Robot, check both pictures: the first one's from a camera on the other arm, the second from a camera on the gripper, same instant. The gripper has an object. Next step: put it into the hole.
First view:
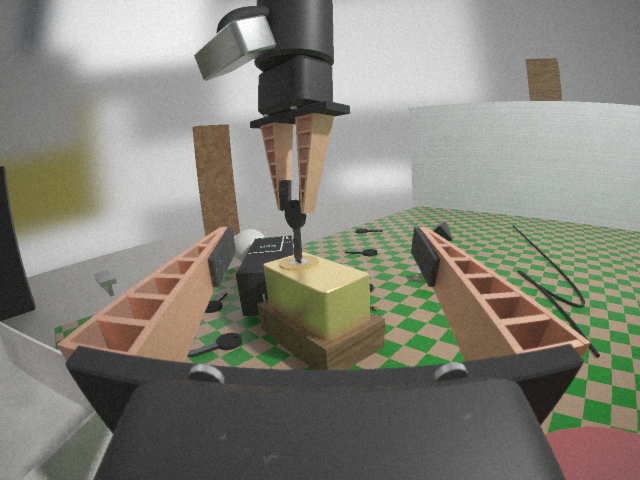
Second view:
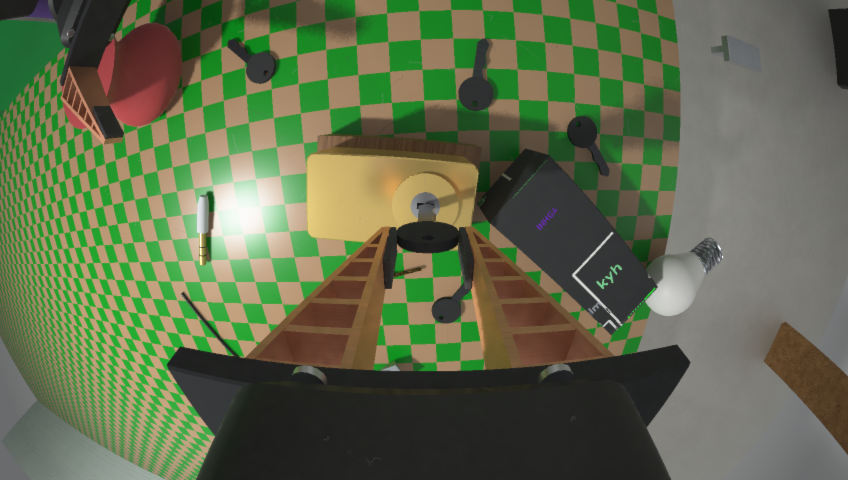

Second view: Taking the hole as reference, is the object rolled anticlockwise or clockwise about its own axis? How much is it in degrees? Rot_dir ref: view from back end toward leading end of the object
anticlockwise, 5°
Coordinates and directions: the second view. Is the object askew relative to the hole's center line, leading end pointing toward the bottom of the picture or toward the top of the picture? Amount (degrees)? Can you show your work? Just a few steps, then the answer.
Leading end at [427, 206]
30 mm back along its center line: [427, 229]
If it were straight, that would be at [427, 227]
The difference has a component of 2.2 px toward the bottom of the picture
At about 2.56 px/mm, that's 2.2 / 2.56 = 0.9 mm
Its back end leans asin(0.9 / 30) = 2° that way, so its leading end points toward the top of the picture
Final answer: up, 2°
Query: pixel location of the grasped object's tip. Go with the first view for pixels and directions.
[298, 261]
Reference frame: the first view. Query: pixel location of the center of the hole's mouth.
[298, 261]
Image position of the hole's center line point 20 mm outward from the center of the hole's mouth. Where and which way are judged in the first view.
[296, 236]
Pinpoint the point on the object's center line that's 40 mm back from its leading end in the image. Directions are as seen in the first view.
[294, 210]
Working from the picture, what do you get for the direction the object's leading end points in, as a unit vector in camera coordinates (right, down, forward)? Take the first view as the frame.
[0.05, 0.97, 0.24]
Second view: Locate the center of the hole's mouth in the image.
[425, 206]
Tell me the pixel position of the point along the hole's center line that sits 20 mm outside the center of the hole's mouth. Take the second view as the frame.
[425, 218]
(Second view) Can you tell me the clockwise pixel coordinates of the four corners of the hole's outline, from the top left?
[417, 202], [433, 204], [433, 210], [416, 208]
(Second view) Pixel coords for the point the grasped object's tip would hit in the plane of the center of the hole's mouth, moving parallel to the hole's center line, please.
[427, 206]
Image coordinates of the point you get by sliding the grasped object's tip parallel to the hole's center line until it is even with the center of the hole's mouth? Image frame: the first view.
[298, 261]
